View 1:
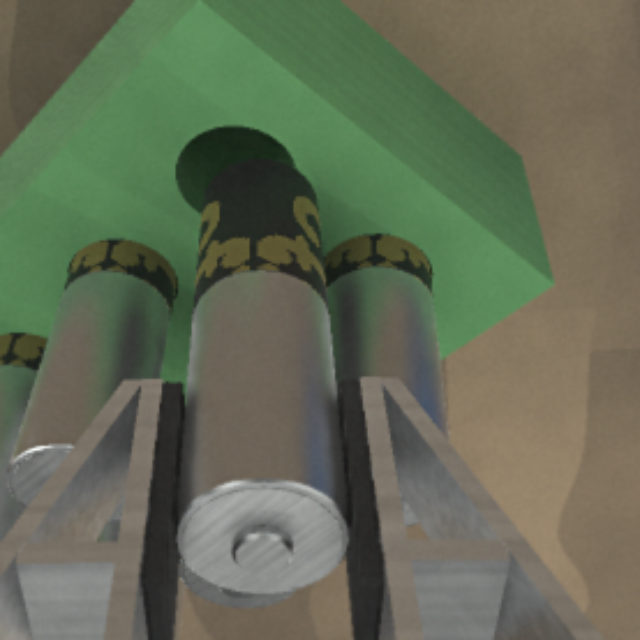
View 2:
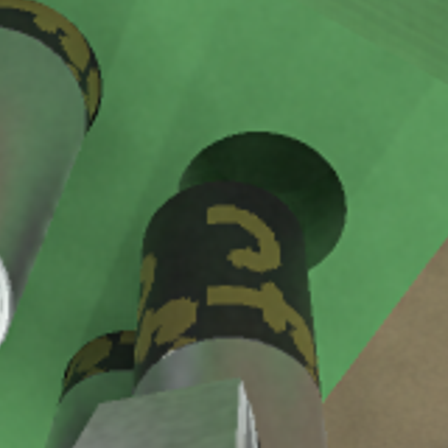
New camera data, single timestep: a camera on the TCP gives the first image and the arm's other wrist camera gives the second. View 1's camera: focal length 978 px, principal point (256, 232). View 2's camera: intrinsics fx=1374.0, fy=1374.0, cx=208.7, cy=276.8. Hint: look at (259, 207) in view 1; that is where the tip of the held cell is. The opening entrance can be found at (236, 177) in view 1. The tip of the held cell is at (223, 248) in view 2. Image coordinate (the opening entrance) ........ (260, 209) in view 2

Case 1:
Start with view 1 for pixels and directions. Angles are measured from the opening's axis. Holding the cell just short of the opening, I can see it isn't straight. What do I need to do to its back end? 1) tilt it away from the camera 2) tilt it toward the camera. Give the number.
1

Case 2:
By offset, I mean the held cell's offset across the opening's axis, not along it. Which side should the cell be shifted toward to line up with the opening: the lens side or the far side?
the lens side

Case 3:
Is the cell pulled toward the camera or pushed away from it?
pushed

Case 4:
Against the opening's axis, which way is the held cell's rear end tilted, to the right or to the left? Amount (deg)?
right, 3°
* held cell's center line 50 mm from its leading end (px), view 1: (262, 542)
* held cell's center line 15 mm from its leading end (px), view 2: (225, 352)
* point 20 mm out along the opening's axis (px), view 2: (243, 339)
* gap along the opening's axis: 1 mm
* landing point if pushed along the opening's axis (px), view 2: (224, 243)
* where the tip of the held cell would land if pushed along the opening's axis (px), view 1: (260, 203)
